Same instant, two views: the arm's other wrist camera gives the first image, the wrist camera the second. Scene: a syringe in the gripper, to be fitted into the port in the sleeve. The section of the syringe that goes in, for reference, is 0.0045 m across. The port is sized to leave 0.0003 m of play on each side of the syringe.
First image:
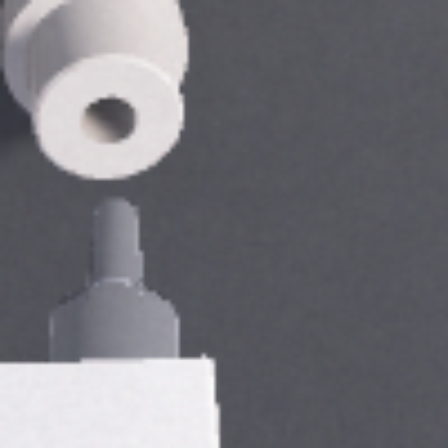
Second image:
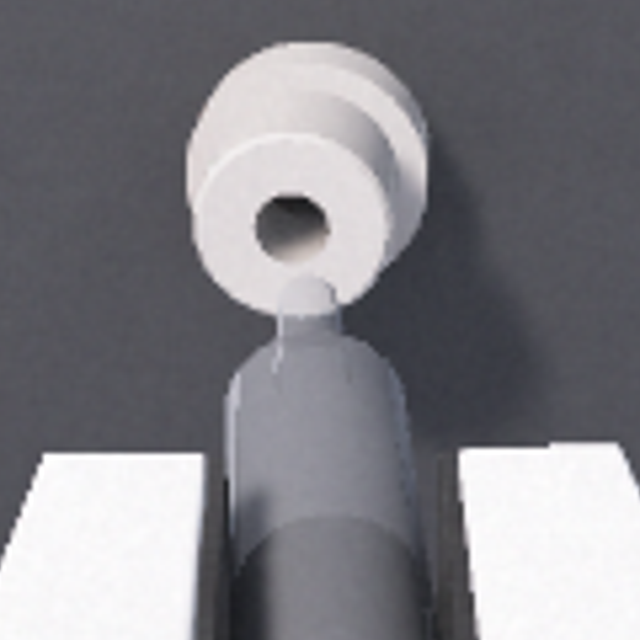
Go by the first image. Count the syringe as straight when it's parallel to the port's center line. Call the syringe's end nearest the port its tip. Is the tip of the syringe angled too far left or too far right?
Too far right

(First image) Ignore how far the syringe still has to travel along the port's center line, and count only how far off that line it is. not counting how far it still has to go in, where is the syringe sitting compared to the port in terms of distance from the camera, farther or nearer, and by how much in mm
farther, 1.9 mm

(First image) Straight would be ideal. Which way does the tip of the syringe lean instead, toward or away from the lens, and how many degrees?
Toward the lens, 6°

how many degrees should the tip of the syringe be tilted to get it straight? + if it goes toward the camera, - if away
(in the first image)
-6°

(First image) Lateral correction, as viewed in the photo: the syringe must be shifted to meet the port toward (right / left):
Right
